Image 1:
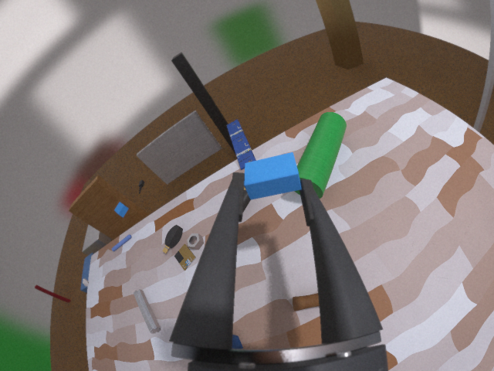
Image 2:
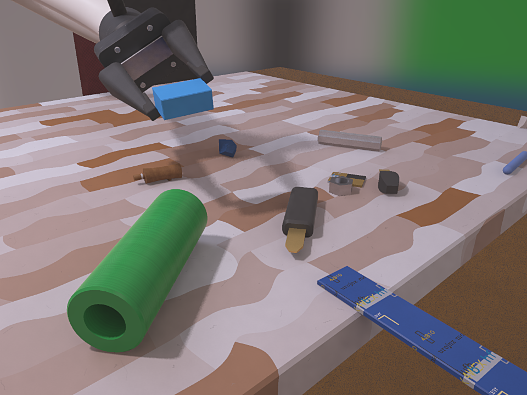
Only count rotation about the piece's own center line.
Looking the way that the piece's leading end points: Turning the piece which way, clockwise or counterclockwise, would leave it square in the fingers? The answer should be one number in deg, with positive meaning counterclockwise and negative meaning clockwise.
-24
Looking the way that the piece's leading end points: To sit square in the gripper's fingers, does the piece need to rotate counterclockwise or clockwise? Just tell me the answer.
clockwise
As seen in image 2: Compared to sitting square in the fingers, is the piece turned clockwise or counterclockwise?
clockwise
